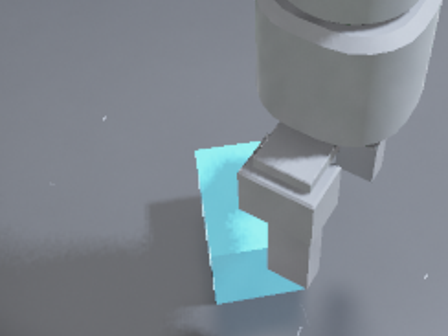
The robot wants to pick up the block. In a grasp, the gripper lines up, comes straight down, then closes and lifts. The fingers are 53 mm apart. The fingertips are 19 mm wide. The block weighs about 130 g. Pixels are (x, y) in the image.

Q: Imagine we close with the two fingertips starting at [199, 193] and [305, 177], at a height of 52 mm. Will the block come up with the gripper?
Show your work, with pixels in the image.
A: Way in: clear.
Between the pads: nothing. They close 4 mm short of it.
Answer: No
